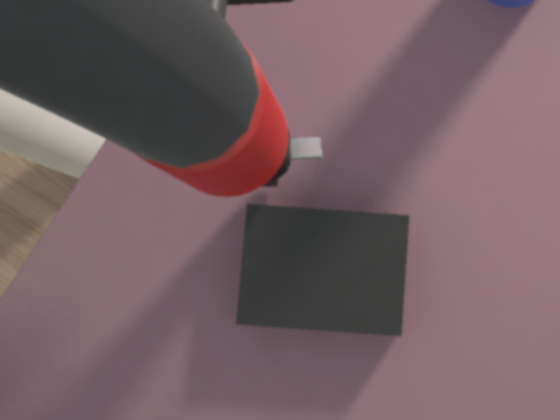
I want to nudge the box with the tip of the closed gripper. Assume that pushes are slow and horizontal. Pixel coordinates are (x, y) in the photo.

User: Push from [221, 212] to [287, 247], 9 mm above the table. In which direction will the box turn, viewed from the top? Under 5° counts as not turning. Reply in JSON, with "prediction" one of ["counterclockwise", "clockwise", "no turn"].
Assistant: {"prediction": "no turn"}
